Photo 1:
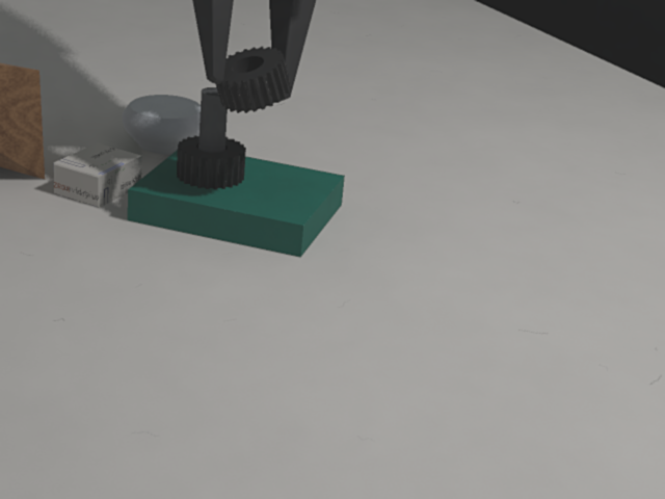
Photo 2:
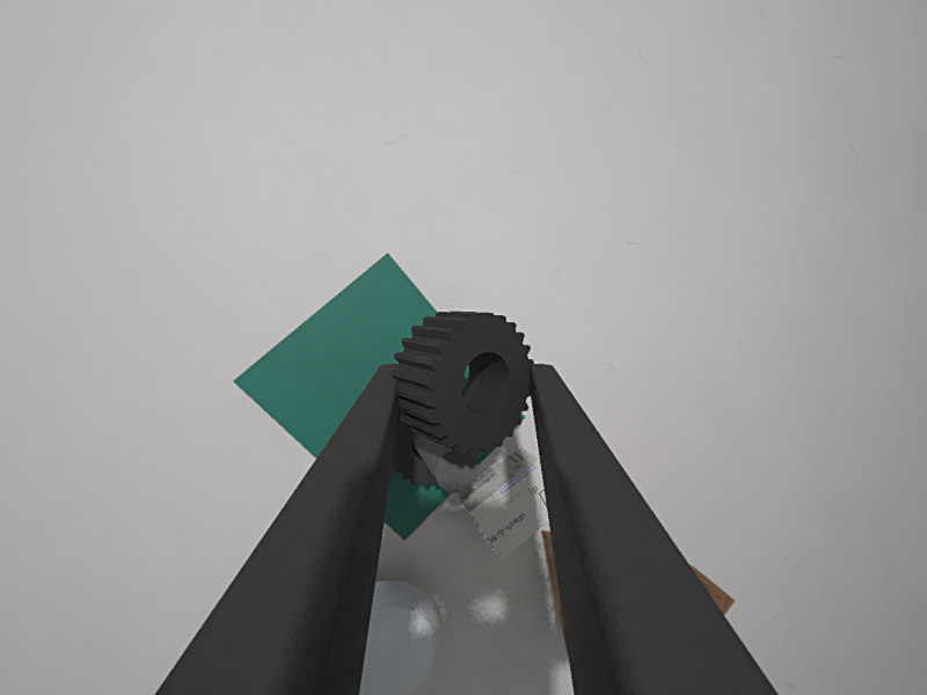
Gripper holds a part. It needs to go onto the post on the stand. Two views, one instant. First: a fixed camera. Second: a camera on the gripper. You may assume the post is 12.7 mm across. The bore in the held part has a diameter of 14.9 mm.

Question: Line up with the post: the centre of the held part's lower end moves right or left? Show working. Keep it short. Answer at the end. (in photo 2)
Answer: Leading end at (446, 374), post at (457, 470)
Gap along the axis ≈ 7.6 mm
Pushed straight on, it lands at (438, 370)
Its miss has a component of 18.3 px left
Scale that way ≈ 3.46 px/mm
Offset = 18.3 / 3.46 = 5.3 mm
=> Right
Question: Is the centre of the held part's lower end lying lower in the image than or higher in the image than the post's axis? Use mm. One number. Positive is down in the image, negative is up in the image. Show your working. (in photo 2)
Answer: Leading end at (446, 374), post at (457, 470)
Gap along the axis ≈ 7.6 mm
Pushed straight on, it lands at (438, 370)
Its miss has a component of 102.1 px up in the image
Scale that way ≈ 3.52 px/mm
Offset = 102.1 / 3.52 = 29.0 mm
=> -29.0
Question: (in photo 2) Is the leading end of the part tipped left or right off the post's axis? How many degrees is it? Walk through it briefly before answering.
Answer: Leading end at (446, 374)
10 mm back along its center line: (471, 380)
If it were straight, that would be at (458, 381)
The difference has a component of 14.1 px right
At about 4.02 px/mm, that's 14.1 / 4.02 = 3.5 mm
Its back end leans asin(3.5 / 10) = 20° that way, so its leading end points left
=> 20° left
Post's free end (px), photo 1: (214, 91)
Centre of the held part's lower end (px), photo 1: (256, 94)
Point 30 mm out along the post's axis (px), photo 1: (218, 29)
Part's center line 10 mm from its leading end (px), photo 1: (250, 74)
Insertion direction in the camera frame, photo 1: [-0.09, 0.90, 0.42]
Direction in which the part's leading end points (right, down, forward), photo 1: [0.22, 0.79, 0.57]
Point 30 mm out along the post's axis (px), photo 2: (500, 523)
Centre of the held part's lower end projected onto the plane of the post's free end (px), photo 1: (255, 110)
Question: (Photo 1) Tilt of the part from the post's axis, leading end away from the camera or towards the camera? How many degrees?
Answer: 10° away
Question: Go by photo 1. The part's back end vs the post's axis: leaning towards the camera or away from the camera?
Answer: Towards
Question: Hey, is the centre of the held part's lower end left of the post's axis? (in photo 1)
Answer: No
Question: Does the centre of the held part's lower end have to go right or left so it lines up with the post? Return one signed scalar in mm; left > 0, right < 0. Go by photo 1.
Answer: 19.1
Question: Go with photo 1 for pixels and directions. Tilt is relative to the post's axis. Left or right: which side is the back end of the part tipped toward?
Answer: Left
